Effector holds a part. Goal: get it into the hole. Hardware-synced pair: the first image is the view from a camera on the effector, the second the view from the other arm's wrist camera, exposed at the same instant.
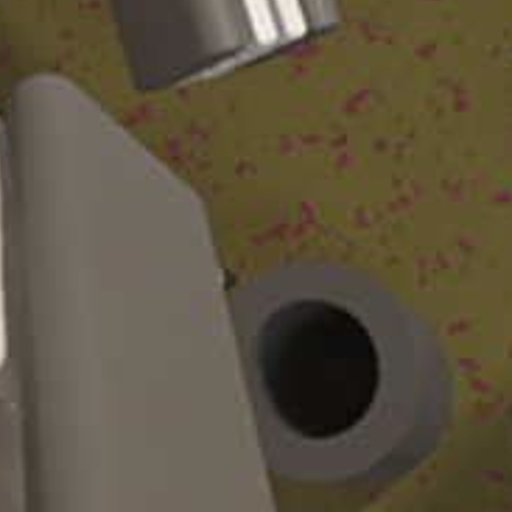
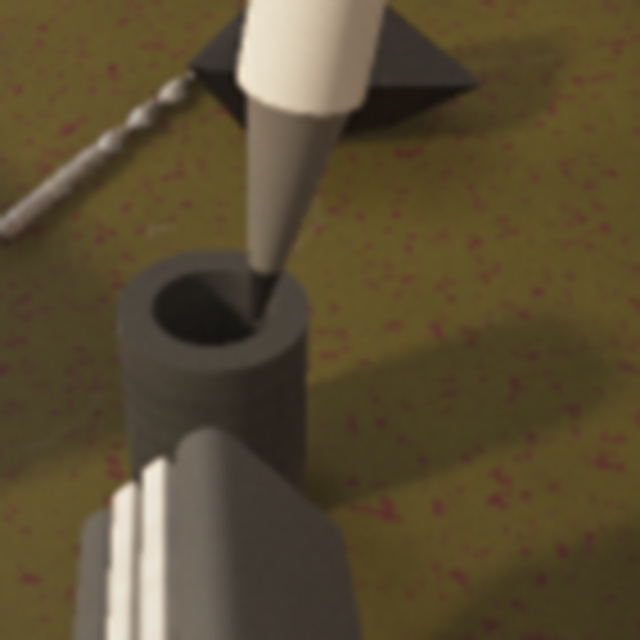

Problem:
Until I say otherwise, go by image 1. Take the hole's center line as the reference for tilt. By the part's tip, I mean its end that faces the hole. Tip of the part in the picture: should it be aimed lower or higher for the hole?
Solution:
lower
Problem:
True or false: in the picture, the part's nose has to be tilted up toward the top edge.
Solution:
False
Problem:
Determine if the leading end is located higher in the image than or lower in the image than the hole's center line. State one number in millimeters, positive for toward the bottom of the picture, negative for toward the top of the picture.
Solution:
-7.2
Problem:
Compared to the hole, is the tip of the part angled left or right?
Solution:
Right.
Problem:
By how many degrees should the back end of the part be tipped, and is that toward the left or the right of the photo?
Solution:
8°, toward the right.
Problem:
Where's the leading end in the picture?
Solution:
x=232, y=279
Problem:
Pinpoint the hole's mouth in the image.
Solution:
x=312, y=368
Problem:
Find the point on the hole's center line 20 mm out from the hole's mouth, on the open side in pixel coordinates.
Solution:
x=260, y=351
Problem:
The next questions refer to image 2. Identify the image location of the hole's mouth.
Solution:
x=212, y=307
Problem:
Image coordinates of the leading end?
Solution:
x=256, y=317
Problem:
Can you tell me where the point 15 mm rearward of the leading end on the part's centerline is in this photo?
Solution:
x=284, y=172
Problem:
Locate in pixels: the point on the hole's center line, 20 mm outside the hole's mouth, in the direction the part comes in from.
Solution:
x=208, y=129
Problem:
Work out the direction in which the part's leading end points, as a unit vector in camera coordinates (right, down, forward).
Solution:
[-0.17, 0.85, 0.50]
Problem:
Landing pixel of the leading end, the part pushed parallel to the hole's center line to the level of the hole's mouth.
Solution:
x=256, y=362
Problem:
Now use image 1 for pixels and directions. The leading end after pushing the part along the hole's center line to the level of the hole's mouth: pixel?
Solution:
x=247, y=286
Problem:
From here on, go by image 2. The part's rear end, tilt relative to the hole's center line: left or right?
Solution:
Right
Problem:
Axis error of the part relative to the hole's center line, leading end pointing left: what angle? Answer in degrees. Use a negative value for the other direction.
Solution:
+9
